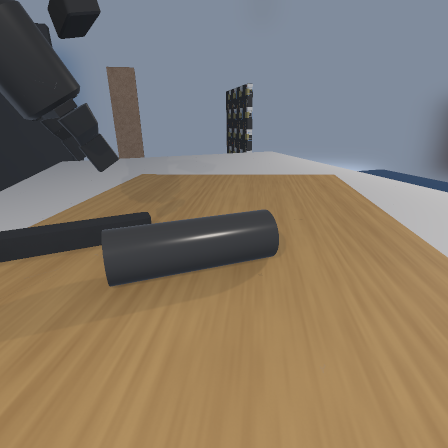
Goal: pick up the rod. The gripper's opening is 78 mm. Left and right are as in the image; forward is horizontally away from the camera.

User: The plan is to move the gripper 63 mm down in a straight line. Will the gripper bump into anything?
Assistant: No
